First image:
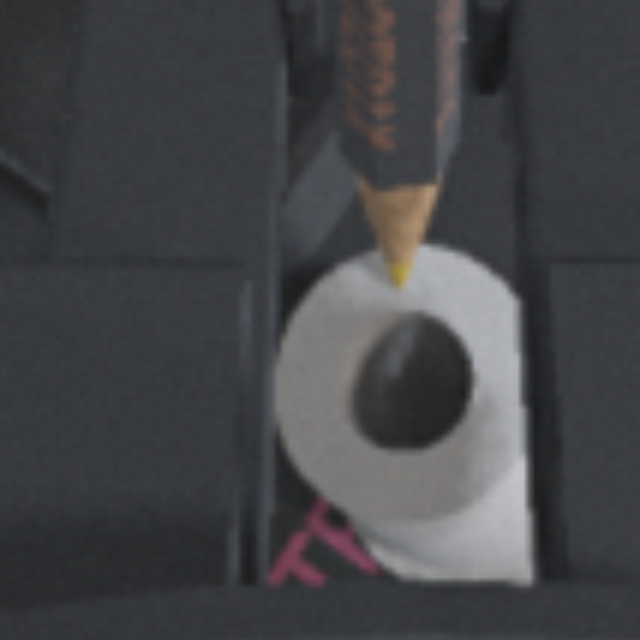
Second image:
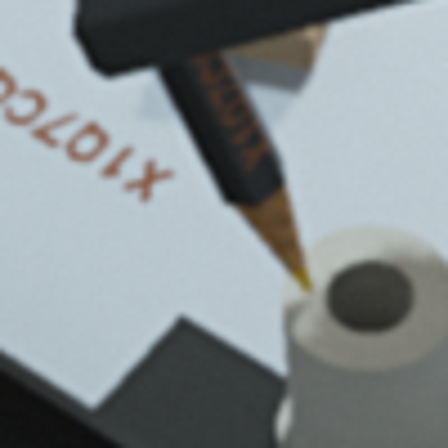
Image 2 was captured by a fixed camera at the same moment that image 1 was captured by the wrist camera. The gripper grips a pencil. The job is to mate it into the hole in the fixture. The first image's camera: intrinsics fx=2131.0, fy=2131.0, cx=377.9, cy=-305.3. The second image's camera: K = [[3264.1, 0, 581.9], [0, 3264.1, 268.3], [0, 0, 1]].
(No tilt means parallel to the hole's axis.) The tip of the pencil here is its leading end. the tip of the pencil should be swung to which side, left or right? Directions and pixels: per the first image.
right
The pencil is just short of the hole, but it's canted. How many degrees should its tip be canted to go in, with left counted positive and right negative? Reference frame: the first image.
-10°
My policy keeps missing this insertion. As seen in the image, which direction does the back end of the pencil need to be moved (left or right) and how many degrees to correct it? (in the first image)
Left, 10 degrees
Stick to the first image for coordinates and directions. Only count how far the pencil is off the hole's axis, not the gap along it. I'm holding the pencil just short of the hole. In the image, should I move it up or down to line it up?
down
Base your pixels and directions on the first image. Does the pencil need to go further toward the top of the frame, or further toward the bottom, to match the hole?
Further toward the bottom
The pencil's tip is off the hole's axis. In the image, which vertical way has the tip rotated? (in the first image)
Down
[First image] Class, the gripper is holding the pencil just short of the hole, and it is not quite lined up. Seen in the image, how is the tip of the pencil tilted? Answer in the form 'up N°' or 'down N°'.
down 19°
